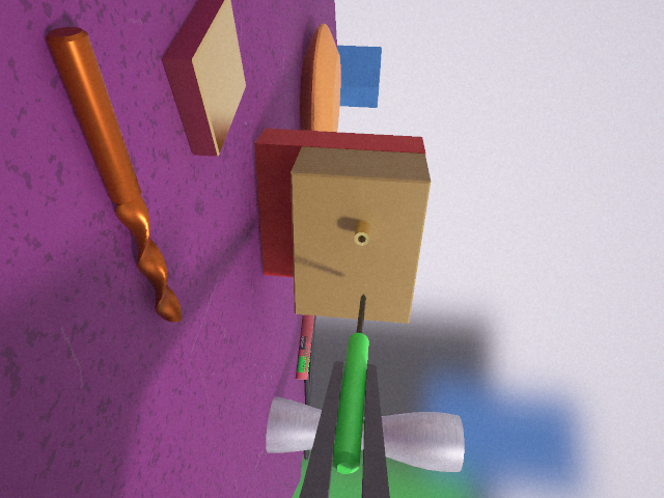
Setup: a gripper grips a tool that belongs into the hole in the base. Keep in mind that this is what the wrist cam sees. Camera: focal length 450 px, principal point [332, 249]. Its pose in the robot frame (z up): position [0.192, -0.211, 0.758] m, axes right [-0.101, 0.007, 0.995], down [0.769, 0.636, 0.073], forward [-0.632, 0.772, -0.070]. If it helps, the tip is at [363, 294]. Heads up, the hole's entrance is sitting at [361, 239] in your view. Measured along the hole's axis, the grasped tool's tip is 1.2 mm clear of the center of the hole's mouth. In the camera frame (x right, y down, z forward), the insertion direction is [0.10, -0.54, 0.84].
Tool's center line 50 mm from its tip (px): [356, 356]
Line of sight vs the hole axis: 31.4°
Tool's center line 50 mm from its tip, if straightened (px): [358, 375]
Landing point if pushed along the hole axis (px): [363, 292]
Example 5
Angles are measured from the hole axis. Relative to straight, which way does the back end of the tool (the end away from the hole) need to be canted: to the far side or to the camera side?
Far side
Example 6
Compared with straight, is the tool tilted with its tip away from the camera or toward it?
It's tilted with its tip away from the camera.
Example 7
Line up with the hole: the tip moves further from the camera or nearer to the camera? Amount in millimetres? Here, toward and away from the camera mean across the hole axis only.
Nearer, 29.9 mm
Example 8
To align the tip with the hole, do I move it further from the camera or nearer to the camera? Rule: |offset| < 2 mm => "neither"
Nearer
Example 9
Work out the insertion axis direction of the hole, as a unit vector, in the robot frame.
[-0.95, 0.31, 0.00]
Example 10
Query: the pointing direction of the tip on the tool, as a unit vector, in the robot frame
[-0.88, 0.47, 0.02]
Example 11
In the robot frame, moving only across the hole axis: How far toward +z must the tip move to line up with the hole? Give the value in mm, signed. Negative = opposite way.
-2.8
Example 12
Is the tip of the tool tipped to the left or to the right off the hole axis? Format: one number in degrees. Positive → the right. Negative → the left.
+1.4
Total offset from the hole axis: 30.1 mm
